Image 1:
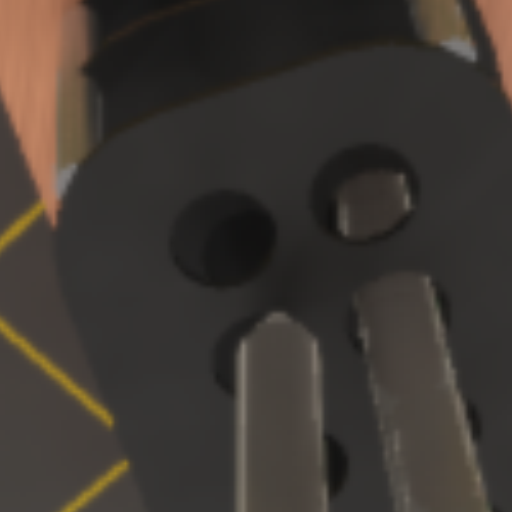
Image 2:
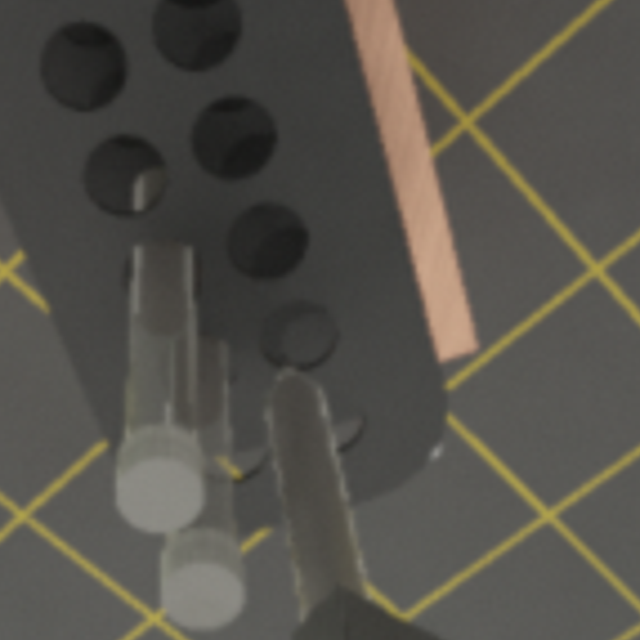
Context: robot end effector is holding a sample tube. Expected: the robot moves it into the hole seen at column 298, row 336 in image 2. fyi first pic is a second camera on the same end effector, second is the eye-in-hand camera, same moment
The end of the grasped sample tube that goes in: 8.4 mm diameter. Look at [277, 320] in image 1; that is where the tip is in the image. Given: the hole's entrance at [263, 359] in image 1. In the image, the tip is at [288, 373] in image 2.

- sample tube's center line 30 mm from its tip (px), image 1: [282, 471]
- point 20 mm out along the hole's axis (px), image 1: [275, 460]
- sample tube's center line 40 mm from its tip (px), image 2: [321, 537]
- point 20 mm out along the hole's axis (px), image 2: [307, 409]
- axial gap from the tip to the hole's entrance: 0.9 mm
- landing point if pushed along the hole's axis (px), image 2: [288, 369]
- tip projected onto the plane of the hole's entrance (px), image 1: [277, 316]

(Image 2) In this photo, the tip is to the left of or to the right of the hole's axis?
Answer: left

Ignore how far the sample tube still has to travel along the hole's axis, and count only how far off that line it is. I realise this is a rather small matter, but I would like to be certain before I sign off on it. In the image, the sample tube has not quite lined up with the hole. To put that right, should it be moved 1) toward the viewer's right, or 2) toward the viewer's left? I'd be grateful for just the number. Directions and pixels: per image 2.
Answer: 1

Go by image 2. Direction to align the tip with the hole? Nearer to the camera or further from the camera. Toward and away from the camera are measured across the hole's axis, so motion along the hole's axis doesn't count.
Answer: nearer

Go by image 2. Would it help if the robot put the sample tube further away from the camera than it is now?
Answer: No

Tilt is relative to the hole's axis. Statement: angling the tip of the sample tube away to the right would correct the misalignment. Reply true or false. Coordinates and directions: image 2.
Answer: true

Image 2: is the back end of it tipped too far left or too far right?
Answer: right

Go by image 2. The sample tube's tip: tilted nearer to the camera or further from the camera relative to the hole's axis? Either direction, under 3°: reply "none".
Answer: none

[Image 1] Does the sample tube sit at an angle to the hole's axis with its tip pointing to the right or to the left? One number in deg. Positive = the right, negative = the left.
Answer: 3

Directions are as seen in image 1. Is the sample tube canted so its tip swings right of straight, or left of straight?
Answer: Right
